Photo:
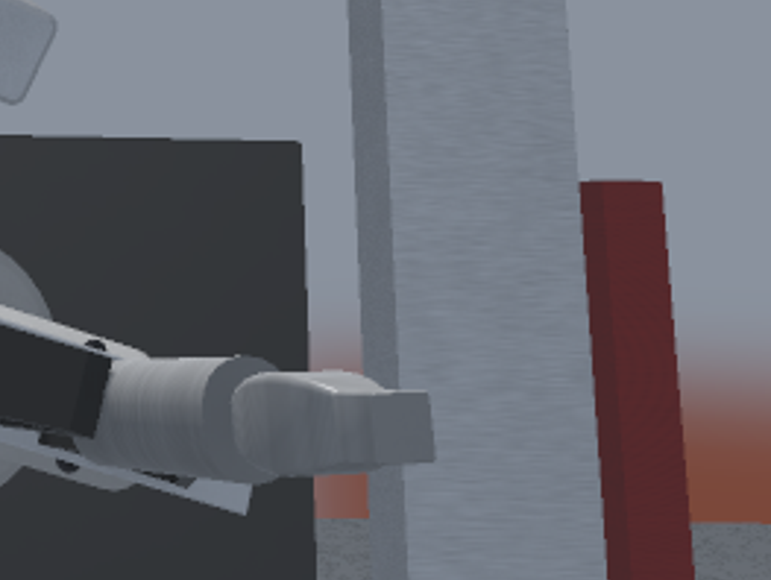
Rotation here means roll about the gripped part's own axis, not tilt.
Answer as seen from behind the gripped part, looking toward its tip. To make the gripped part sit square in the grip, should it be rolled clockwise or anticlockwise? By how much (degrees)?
Anticlockwise, 16°

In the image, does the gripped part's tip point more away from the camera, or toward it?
Toward

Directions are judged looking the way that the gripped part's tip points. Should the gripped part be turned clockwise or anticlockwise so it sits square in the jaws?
Anticlockwise

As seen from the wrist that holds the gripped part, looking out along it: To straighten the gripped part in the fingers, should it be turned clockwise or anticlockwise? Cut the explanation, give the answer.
Anticlockwise
